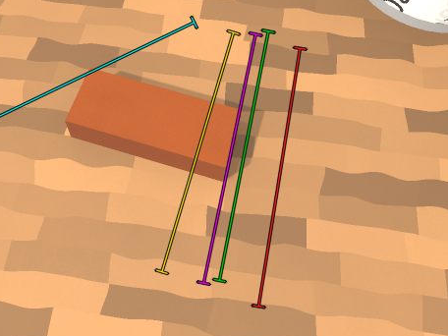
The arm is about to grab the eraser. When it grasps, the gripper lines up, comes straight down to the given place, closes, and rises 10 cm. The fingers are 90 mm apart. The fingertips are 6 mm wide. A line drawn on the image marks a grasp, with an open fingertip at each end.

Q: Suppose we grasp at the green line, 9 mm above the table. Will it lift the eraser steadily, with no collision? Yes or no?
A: No
